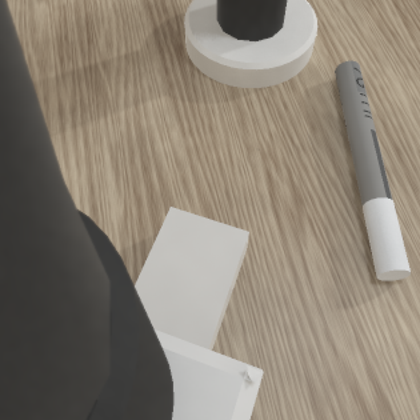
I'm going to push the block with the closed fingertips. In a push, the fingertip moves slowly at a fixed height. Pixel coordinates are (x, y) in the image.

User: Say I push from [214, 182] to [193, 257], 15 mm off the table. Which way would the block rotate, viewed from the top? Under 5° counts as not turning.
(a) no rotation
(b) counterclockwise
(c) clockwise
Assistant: a
